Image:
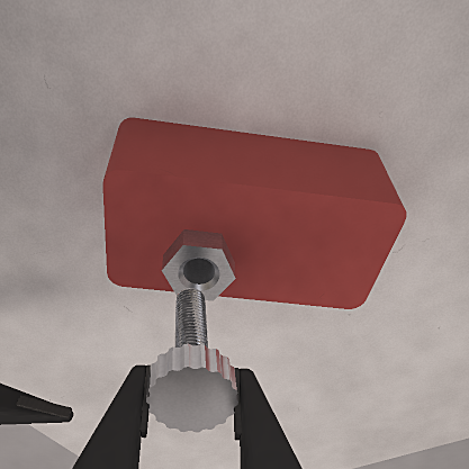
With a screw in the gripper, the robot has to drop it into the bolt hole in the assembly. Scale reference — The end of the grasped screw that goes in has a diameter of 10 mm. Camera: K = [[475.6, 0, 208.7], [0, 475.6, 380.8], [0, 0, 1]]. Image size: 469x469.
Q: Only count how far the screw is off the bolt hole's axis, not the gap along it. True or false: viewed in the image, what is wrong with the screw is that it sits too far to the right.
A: False
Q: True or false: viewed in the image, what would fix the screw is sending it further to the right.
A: True
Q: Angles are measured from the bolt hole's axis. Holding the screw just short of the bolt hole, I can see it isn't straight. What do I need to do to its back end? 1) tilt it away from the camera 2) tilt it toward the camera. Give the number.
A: 1
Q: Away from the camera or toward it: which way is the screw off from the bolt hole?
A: away
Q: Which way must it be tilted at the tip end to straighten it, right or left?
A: right
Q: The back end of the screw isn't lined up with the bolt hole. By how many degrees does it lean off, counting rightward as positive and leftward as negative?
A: +2.0°
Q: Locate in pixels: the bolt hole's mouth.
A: (198, 274)
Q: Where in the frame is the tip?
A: (190, 299)
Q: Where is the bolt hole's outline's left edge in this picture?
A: (182, 273)
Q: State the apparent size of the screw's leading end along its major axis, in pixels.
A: 28
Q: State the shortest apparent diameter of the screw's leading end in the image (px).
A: 24
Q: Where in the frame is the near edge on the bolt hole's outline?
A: (199, 261)
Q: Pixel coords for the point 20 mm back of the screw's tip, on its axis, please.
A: (191, 335)
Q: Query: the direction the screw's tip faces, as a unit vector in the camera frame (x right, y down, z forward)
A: [-0.04, -0.67, 0.74]
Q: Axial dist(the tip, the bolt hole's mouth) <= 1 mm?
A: No
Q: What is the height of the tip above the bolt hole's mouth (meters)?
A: 0.0090
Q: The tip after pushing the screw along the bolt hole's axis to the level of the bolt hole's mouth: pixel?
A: (191, 282)
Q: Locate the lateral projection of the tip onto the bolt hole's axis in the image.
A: (198, 291)
